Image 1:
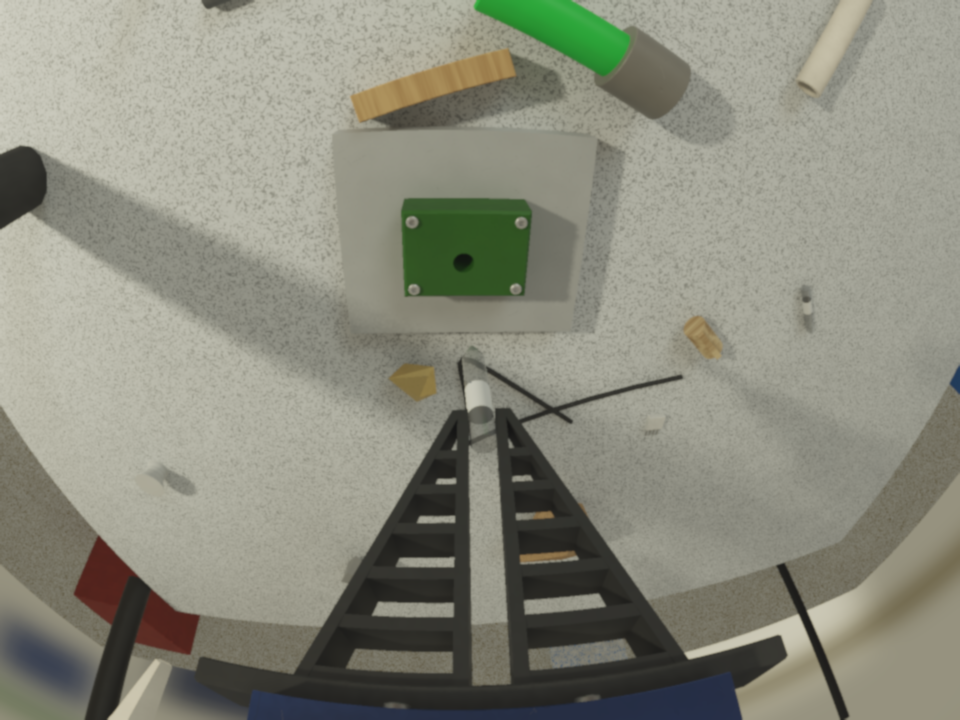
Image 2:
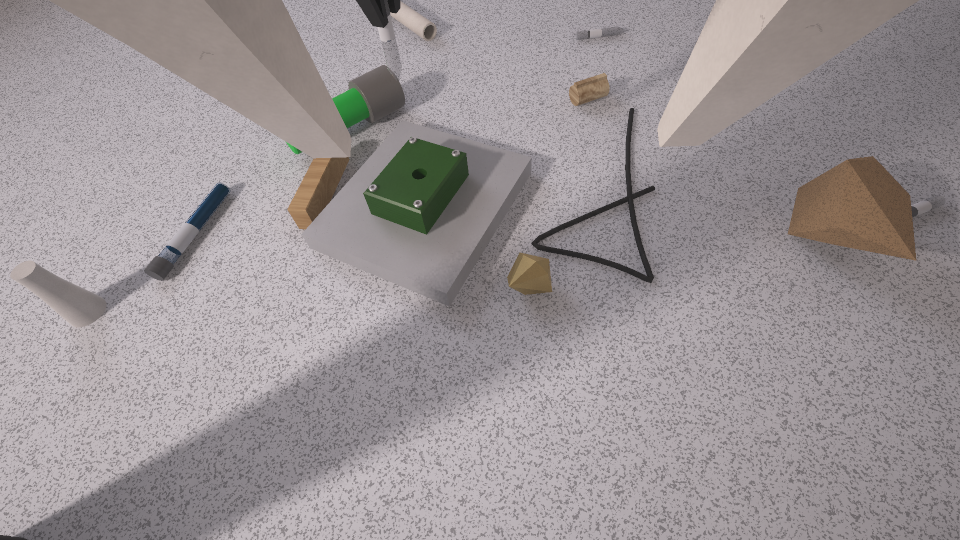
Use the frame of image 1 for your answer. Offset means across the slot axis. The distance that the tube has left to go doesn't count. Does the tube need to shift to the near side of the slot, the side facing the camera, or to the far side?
near

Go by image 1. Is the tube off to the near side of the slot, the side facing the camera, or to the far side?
far

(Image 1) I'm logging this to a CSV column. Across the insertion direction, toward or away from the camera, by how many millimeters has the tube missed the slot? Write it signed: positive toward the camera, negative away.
-1.0
